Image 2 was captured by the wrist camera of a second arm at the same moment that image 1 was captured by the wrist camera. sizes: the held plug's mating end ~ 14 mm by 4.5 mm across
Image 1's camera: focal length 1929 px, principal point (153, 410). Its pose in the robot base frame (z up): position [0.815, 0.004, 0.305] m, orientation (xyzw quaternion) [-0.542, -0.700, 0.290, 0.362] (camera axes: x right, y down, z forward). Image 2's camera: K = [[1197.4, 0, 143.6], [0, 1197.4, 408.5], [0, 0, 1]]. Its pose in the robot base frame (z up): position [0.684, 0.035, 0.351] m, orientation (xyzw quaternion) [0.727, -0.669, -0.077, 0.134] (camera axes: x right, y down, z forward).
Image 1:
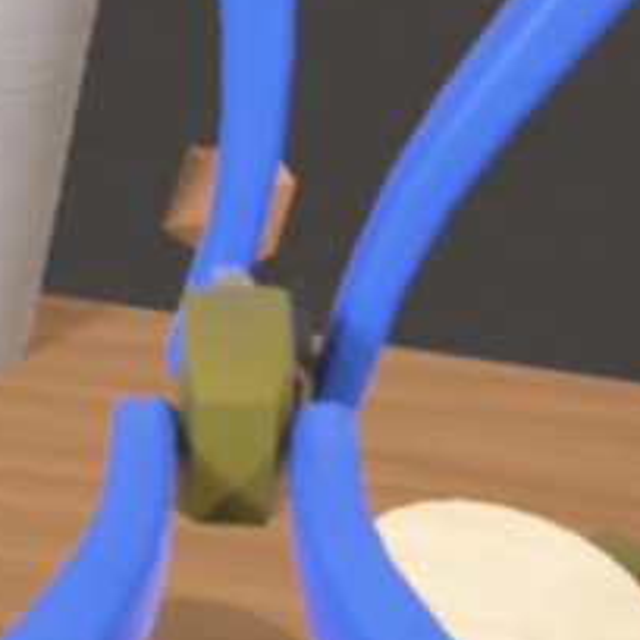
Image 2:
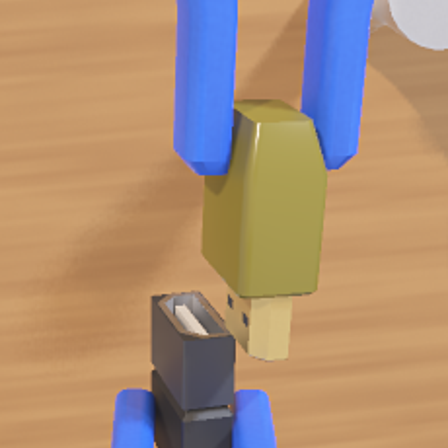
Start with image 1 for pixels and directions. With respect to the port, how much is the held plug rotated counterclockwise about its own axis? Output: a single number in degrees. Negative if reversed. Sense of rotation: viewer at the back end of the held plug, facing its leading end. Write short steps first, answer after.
Across its leading end, its midline runs from (211, 329) to (255, 331)
Matched to the port, that would run from (210, 329) to (255, 330)
So it's rolled about 1° clockwise
Answer: -1

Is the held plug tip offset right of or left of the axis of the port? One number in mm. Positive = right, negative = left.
-3.7

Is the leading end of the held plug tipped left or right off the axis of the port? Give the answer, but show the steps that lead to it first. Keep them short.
Leading end at (233, 330)
20 mm back along its center line: (232, 417)
If it were straight, that would be at (238, 416)
The difference has a component of 5.8 px left
At about 10.89 px/mm, that's 5.8 / 10.89 = 0.5 mm
Its back end leans asin(0.5 / 20) = 1° that way, so its leading end points right
Answer: Right

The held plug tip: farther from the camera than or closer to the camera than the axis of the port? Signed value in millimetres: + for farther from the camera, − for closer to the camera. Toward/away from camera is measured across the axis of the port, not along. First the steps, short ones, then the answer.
Image 1: leading end at (233, 330), port at (277, 426)
Image 2: leading end at (252, 340), port at (191, 314)
Let g be the gap along the axis, d the offset away from image 1's camera, and s the offset to the right in image 1
s ≈ -3.7 mm
In image 1 it looks -10.1 mm out along the axis: 0.45 g + 0.89 d + 0.02 s = -10.1
In image 2 it looks -3.2 mm out along the axis: 0.93 g + 0.35 d - 0.15 s = -3.2
Solving: g = 0.2 mm, d = -11.4 mm
Answer: -11.4
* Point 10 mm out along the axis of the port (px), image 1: (281, 471)
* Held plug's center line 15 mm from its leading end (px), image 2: (259, 228)
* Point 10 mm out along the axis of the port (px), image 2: (192, 244)
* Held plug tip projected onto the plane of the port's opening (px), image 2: (252, 342)
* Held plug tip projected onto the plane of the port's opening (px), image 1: (233, 329)
